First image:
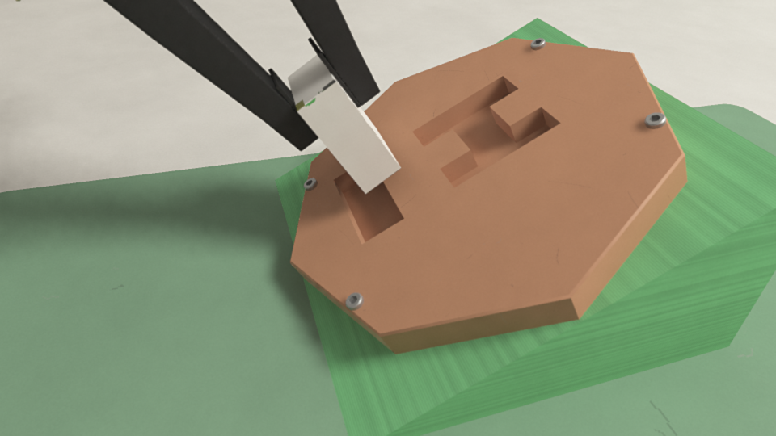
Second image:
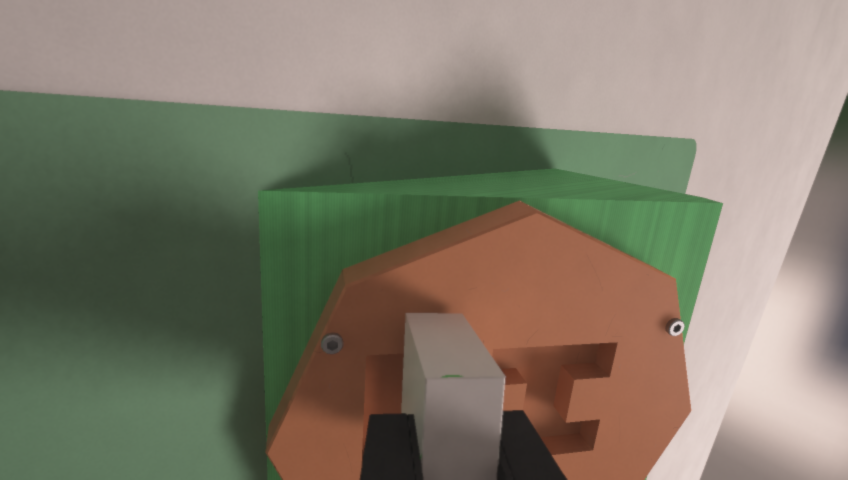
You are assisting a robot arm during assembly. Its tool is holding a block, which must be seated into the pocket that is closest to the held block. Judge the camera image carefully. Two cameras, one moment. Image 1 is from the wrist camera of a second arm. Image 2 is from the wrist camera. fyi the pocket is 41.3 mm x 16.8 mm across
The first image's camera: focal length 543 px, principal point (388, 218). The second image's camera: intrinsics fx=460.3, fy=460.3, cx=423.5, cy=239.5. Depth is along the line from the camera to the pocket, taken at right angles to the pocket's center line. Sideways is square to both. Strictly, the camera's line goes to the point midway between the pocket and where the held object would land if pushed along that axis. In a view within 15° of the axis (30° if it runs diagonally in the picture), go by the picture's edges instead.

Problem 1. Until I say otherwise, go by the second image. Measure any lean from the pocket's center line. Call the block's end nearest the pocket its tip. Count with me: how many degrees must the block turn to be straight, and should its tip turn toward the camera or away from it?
10.1 degrees, toward the camera.

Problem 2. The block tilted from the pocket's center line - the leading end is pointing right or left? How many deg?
2.5 degrees right

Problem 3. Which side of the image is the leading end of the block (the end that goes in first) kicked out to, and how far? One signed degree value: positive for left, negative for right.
-2.5°

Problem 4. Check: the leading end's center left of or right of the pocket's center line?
Right

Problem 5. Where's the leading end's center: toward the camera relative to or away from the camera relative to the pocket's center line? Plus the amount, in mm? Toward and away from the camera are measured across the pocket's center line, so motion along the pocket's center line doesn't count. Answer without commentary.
9.9 mm toward

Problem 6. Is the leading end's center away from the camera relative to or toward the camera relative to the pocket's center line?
Toward

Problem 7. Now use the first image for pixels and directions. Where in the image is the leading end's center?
(371, 159)

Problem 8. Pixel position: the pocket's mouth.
(365, 197)

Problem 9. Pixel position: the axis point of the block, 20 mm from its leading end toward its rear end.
(340, 119)

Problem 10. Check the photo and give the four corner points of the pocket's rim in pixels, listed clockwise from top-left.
(333, 179), (369, 157), (404, 218), (361, 244)

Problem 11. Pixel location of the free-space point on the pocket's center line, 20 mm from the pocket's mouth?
(339, 159)

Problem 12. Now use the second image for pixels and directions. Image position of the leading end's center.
(430, 382)

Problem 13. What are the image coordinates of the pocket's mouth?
(392, 417)

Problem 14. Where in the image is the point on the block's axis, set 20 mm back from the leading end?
(443, 422)

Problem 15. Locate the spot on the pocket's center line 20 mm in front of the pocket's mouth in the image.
(405, 471)

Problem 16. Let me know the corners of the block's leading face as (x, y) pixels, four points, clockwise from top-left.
(405, 312), (461, 313), (453, 448), (399, 450)

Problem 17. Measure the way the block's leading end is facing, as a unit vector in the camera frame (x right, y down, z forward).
[-0.14, -0.16, 0.98]

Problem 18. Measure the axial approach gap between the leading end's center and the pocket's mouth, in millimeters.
3.9

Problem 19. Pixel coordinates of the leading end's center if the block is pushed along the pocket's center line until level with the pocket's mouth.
(427, 374)

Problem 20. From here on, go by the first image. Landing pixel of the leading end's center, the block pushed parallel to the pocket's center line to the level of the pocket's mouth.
(376, 166)

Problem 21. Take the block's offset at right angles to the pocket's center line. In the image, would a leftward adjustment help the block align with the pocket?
Yes

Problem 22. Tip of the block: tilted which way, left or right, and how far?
5.0° to the right
